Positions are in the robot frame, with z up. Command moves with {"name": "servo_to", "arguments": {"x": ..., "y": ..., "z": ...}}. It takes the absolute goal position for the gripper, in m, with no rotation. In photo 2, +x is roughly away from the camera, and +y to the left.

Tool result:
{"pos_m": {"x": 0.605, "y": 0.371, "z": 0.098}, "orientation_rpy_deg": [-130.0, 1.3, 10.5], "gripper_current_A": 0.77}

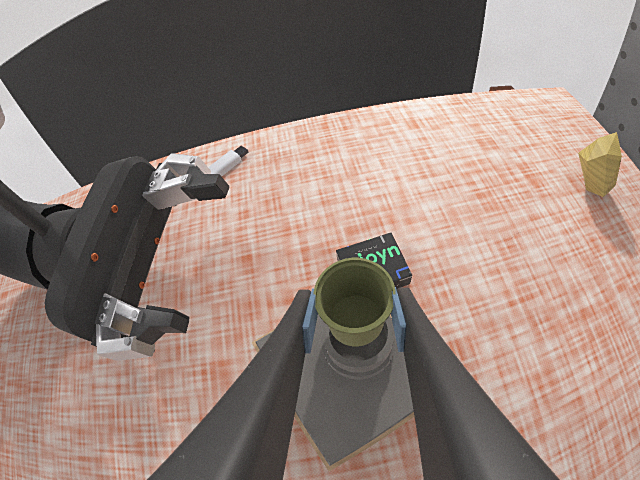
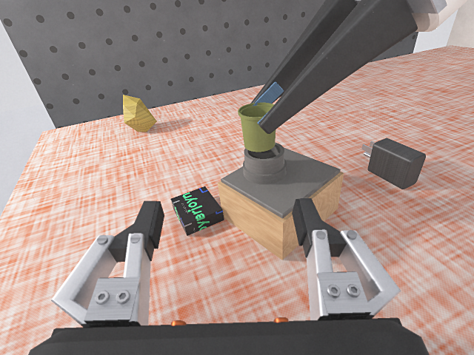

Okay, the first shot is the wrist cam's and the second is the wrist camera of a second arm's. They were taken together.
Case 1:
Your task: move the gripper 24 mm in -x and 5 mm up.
{"name": "servo_to", "arguments": {"x": 0.581, "y": 0.371, "z": 0.103}}
